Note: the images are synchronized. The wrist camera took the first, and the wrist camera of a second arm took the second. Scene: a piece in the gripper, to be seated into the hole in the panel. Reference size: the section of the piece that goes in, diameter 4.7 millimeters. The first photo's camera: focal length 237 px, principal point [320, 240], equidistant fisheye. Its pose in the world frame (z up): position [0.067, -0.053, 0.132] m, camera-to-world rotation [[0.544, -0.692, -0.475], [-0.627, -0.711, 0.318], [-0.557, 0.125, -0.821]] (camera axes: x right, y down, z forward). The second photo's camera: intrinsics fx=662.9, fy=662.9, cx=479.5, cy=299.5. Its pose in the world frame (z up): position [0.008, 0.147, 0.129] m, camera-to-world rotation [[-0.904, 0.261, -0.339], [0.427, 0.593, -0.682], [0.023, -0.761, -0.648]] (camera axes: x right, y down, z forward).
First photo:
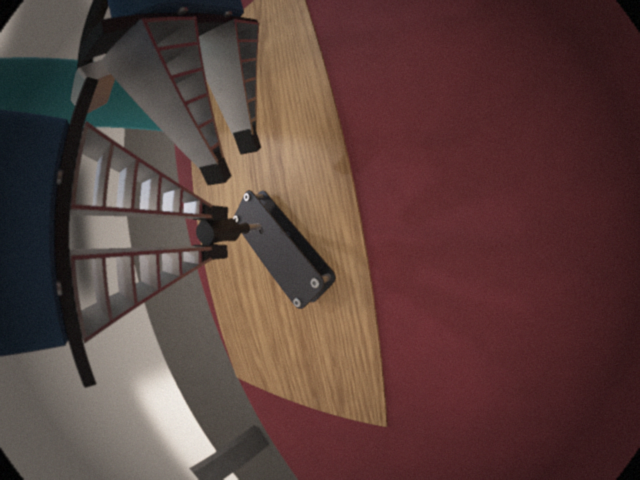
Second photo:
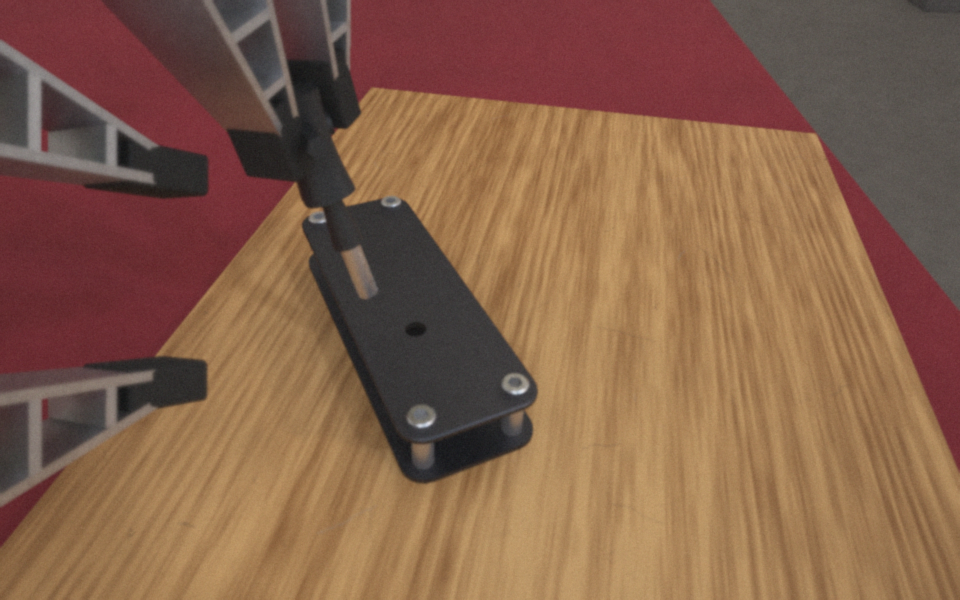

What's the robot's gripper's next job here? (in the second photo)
Swing the piece's back end 13.4° right and 6.6° towards the camera, pivoting on its leading end. Shift the piece 10.6 mm right and 1.7 mm towards the camera. Then slide it straight in.
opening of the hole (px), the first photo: [261, 230]
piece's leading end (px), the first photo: [258, 226]
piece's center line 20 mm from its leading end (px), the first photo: [239, 228]
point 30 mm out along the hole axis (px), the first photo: [227, 235]
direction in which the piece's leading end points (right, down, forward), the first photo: [0.33, -0.11, 0.94]
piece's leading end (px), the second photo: [368, 293]
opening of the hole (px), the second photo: [415, 329]
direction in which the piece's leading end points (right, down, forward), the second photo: [0.22, 0.79, 0.57]
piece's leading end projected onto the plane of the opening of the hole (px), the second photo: [372, 328]
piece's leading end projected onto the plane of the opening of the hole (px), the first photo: [270, 225]
